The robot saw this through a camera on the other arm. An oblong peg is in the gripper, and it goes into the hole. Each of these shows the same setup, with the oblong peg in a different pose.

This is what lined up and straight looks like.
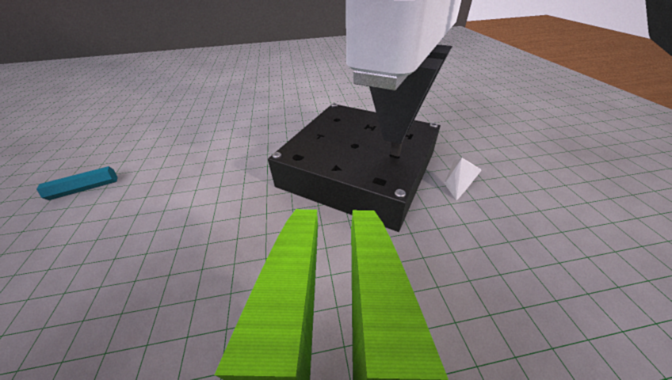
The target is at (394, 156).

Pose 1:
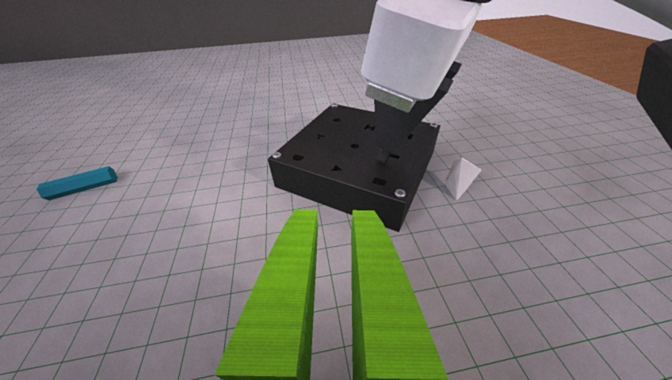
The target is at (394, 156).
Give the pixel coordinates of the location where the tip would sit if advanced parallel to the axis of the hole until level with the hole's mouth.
(381, 161)

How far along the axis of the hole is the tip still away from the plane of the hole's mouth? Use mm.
1.3 mm

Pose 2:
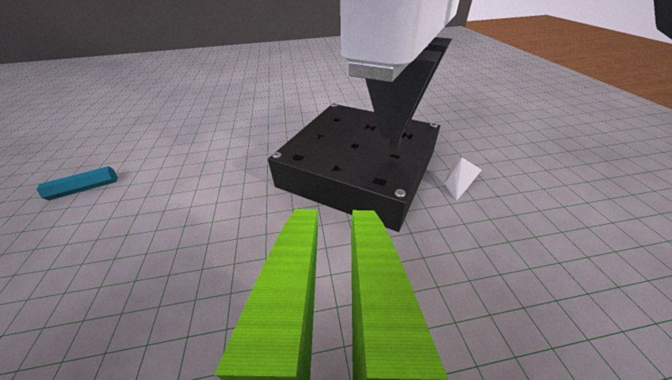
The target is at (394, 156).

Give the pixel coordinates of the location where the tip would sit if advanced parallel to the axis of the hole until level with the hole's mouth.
(393, 157)

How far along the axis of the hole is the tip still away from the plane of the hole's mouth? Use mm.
6.7 mm

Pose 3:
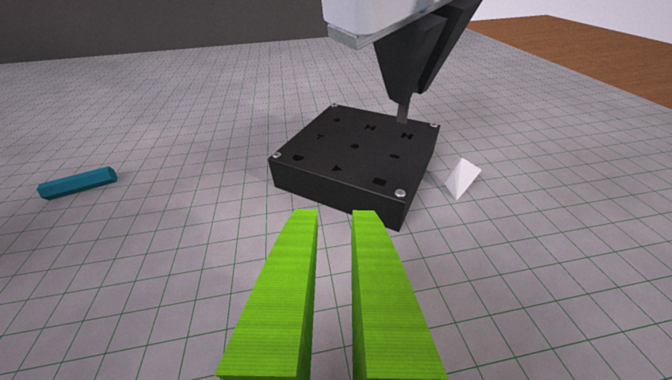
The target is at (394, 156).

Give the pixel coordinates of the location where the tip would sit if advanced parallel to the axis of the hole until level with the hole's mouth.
(396, 152)

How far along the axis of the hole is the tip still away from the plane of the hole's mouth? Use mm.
26.7 mm

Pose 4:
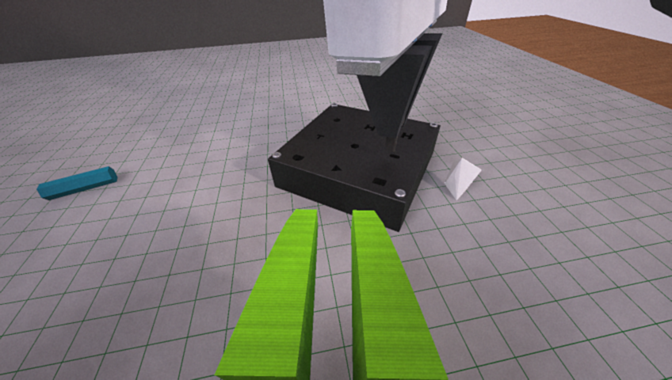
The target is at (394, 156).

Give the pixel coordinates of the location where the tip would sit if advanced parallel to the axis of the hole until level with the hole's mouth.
(388, 158)

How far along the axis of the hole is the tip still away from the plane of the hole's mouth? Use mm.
8.0 mm

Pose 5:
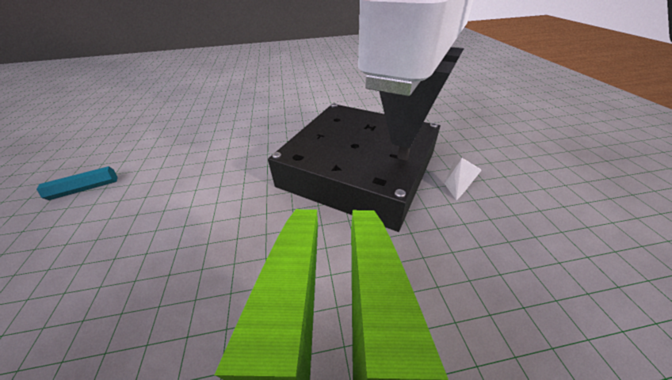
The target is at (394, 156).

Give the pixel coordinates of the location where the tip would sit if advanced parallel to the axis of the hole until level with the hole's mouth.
(402, 160)

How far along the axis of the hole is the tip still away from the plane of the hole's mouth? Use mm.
2.2 mm

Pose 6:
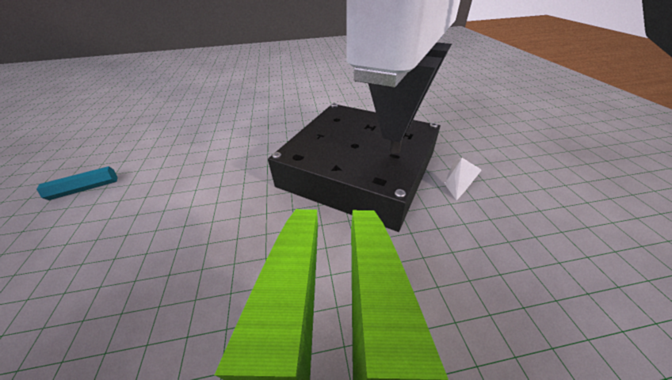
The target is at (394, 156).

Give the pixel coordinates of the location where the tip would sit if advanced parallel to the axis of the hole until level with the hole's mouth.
(394, 154)

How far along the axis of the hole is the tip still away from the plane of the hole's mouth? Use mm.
2.5 mm

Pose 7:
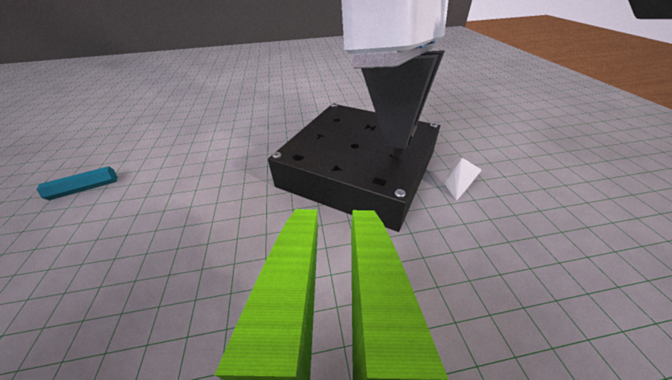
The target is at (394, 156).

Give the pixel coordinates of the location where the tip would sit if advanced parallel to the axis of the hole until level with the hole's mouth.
(396, 156)

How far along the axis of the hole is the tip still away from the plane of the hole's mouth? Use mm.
1.1 mm
